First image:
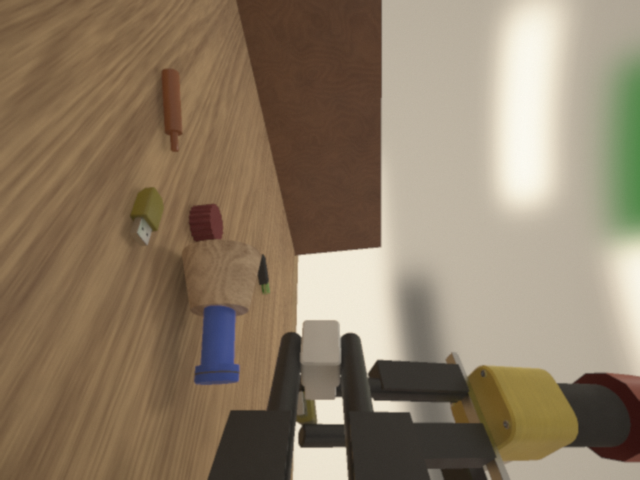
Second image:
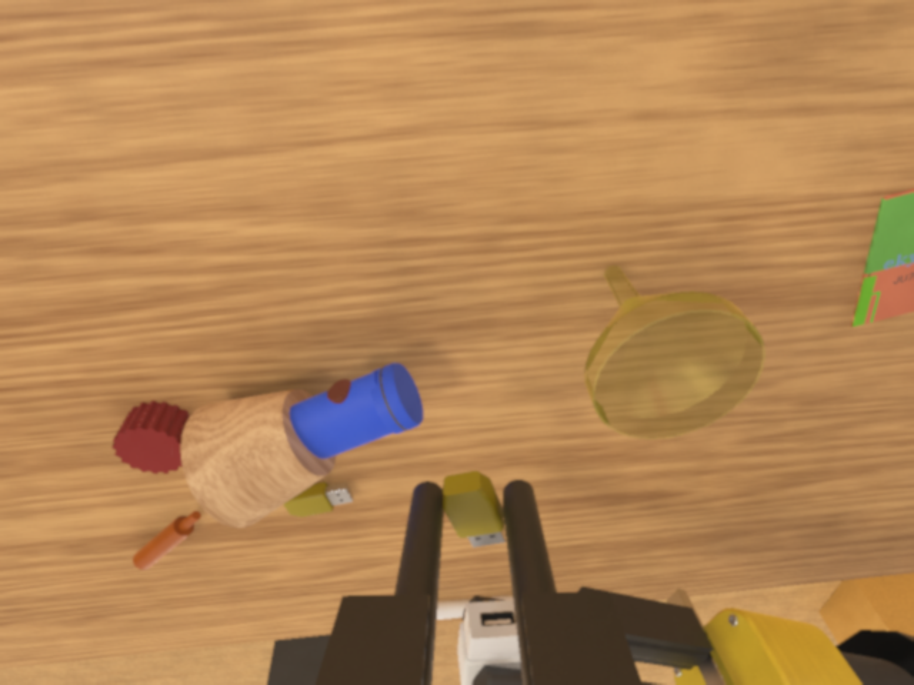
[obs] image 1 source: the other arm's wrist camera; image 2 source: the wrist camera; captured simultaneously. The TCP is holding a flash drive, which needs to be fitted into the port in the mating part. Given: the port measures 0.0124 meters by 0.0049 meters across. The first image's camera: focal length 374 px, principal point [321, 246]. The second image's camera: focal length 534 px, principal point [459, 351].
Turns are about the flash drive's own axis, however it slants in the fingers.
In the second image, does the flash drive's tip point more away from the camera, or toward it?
Away
